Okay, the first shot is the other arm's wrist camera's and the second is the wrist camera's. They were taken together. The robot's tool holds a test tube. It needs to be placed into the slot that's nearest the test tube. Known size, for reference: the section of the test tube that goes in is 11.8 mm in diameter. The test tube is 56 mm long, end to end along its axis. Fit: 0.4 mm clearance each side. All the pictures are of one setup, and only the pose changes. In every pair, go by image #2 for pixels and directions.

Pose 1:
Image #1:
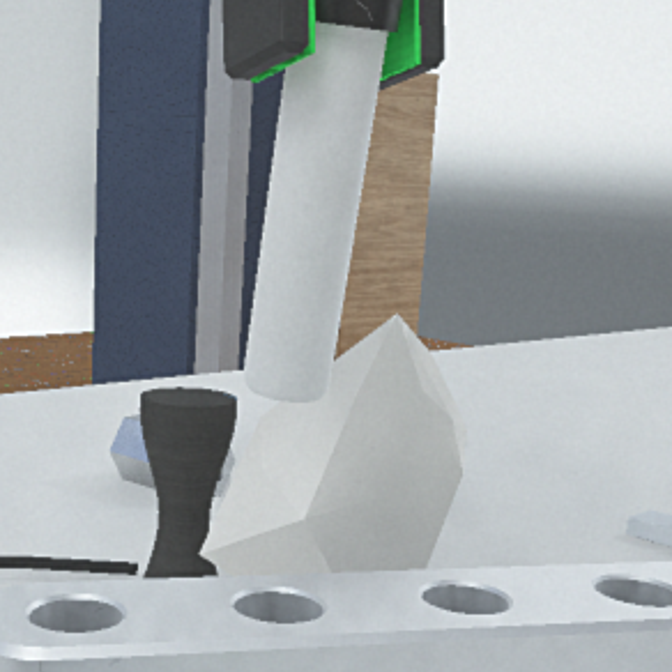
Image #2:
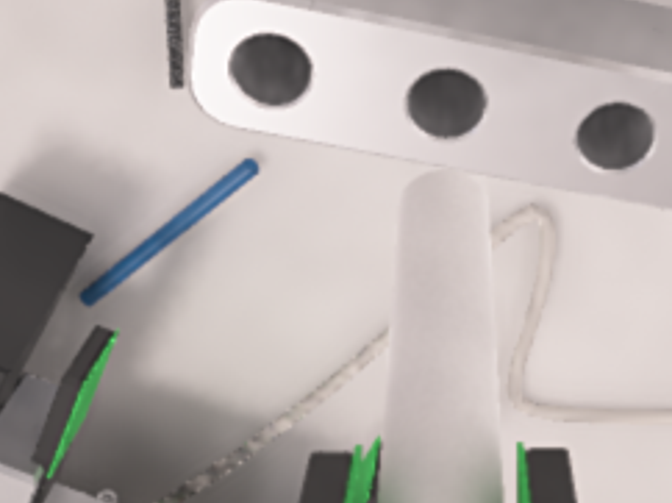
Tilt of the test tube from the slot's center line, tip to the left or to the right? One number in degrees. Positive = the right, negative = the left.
-1
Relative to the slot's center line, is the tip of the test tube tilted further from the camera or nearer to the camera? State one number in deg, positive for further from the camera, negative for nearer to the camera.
-9
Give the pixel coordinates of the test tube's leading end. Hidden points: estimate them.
(443, 200)

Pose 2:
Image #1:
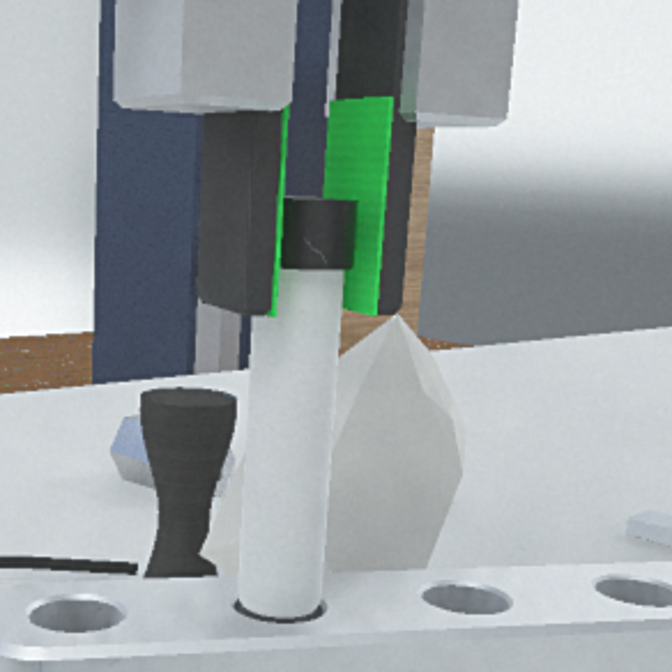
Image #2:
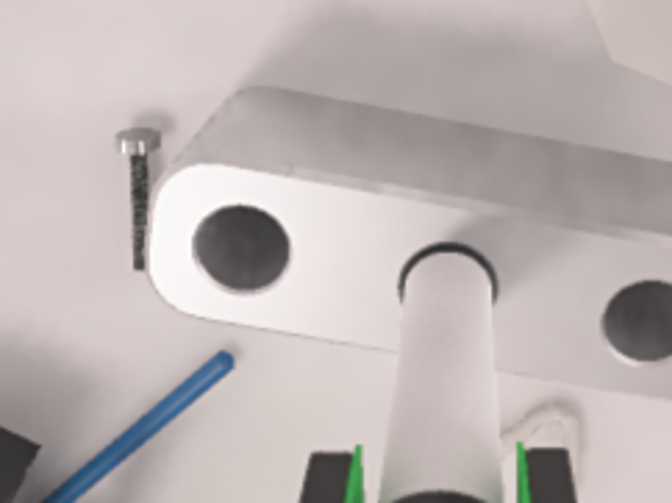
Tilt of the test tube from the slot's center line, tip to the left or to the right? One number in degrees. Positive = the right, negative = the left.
0
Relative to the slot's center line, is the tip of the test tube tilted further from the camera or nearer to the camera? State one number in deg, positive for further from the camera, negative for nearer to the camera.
0
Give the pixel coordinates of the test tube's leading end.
(448, 288)

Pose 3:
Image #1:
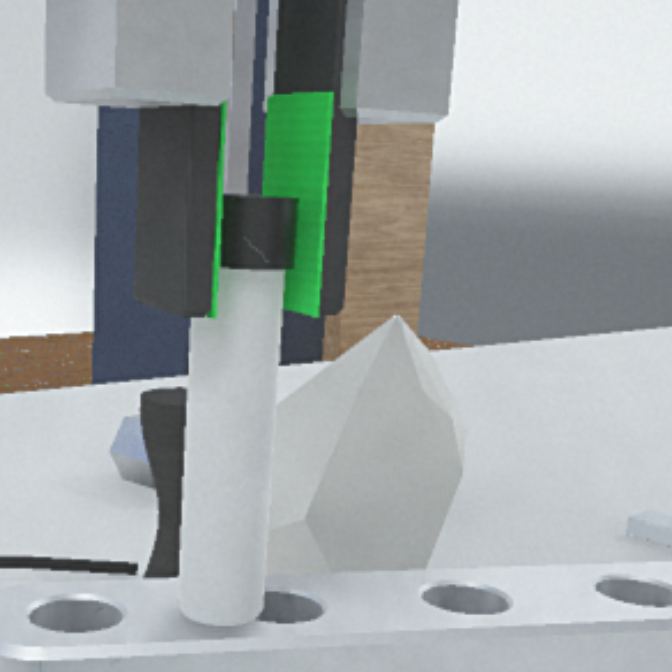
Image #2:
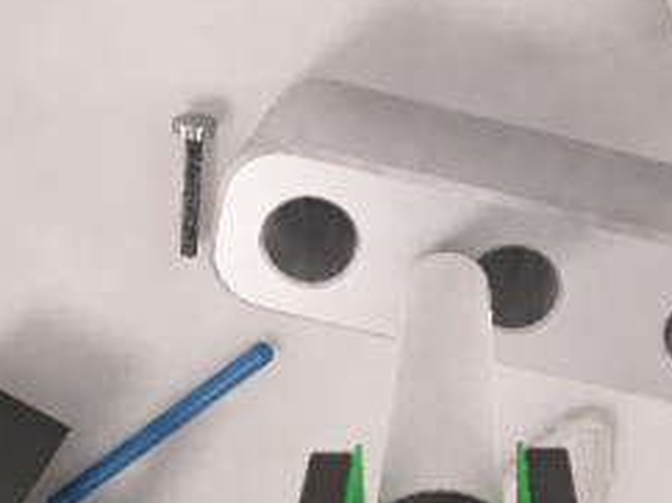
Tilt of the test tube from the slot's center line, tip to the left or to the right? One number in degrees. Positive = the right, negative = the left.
0
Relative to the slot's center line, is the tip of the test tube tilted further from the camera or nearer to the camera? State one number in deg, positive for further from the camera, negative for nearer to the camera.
0
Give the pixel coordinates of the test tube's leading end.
(446, 288)
